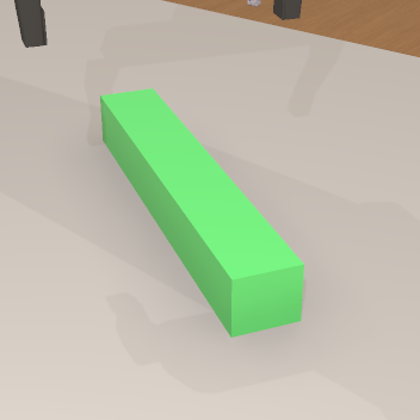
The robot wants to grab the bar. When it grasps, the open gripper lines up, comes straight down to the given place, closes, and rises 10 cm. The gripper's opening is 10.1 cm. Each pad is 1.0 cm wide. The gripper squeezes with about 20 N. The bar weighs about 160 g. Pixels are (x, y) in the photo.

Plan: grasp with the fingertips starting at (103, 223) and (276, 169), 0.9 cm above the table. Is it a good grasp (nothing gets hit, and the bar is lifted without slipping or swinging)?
Yes
